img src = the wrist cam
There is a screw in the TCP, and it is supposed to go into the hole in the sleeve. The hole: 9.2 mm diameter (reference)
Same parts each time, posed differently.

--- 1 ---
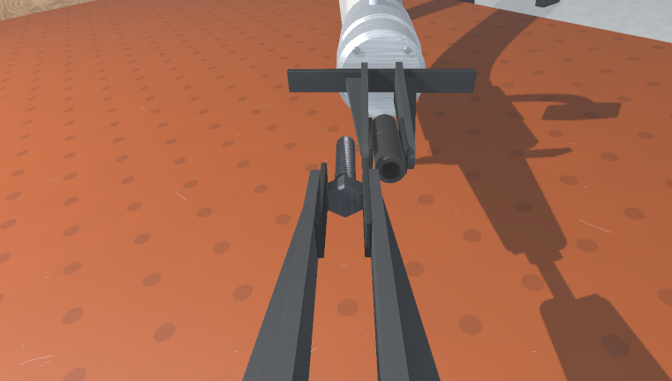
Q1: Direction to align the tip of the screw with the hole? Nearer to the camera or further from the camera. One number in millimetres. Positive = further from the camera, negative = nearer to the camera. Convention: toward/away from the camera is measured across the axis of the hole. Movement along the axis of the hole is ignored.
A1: 16.2
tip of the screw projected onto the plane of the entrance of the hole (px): (345,142)
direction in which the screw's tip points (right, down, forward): [-0.01, -0.61, 0.79]
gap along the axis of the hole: 1.1 mm

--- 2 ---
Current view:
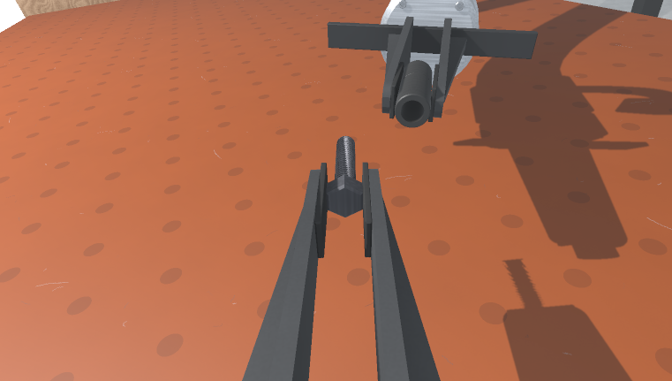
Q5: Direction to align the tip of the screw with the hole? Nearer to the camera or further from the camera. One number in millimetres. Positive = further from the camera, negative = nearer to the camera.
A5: -21.7
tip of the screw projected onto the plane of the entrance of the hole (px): (346,142)
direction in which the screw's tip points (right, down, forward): [-0.01, -0.61, 0.79]
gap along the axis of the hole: 0.8 mm

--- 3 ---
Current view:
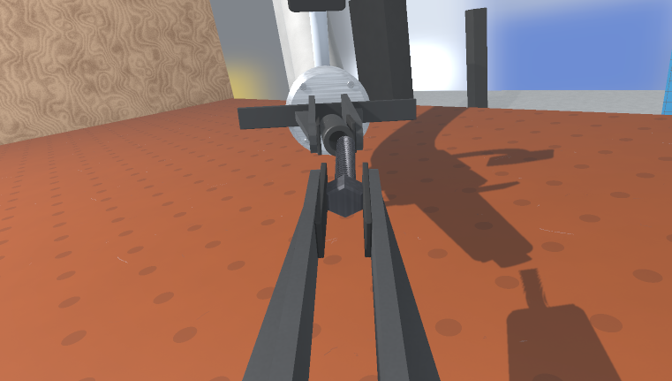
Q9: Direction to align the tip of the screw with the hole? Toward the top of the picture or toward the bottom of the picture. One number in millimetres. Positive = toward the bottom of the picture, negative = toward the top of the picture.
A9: 0.1
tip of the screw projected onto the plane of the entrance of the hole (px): (344,140)
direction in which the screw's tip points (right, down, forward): [-0.01, -0.61, 0.79]
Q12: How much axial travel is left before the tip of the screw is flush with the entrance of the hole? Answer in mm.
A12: Hard to tell when looking along the axis: probably 2 to 20 mm. A side view would settle it.

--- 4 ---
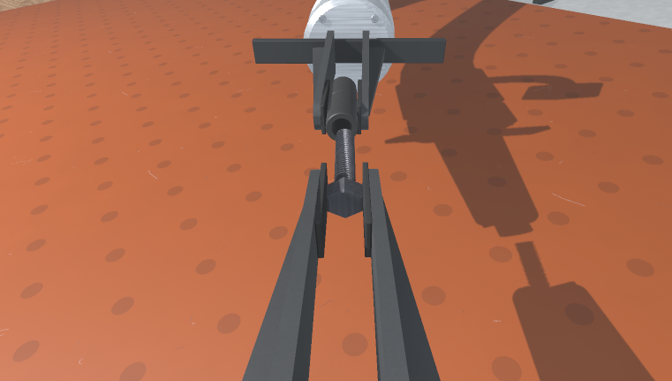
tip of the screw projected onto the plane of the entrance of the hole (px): (345,128)
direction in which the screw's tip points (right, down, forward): [-0.02, -0.70, 0.71]
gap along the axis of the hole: 7.3 mm

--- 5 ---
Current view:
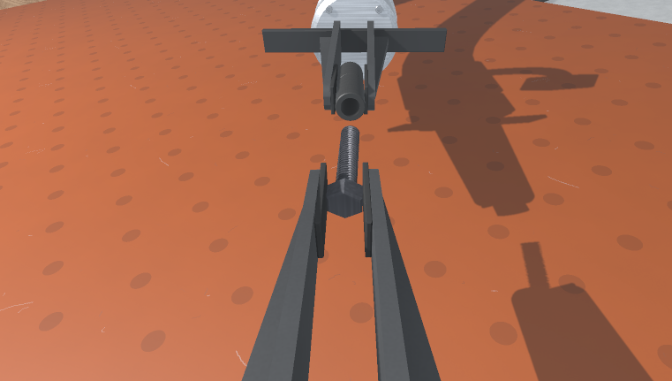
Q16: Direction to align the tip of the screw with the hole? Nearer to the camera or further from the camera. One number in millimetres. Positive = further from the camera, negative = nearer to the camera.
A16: -0.3
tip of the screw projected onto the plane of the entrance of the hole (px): (350,107)
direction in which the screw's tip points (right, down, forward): [0.04, -0.73, 0.68]
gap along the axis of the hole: 25.2 mm

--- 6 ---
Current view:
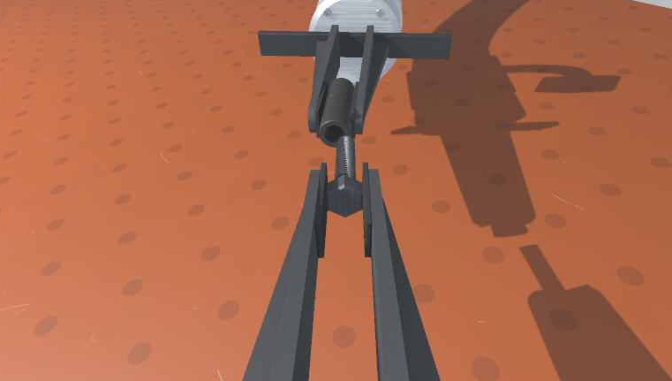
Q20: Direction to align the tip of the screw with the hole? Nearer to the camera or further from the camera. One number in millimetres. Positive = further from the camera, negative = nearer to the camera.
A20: 2.1
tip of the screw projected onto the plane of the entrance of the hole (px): (347,132)
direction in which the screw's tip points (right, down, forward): [-0.01, -0.61, 0.79]
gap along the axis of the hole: 9.3 mm

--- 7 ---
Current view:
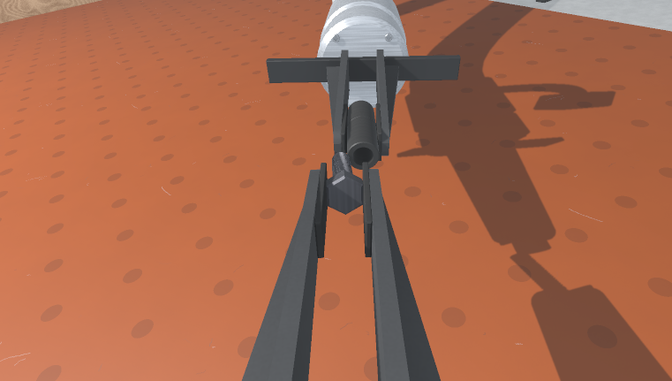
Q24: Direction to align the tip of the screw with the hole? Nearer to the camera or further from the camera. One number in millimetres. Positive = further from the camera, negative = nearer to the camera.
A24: -1.2
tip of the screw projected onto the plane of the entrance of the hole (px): (340,159)
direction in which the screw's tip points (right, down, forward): [-0.07, -0.39, 0.92]
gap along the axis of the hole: 1.1 mm

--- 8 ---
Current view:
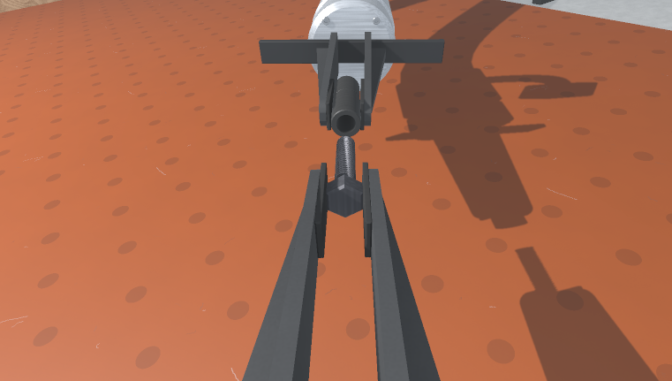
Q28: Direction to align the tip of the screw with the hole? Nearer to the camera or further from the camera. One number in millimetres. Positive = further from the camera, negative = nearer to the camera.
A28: 0.0
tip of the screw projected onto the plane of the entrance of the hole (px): (346,124)
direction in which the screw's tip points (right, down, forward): [-0.01, -0.61, 0.79]
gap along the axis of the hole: 18.9 mm
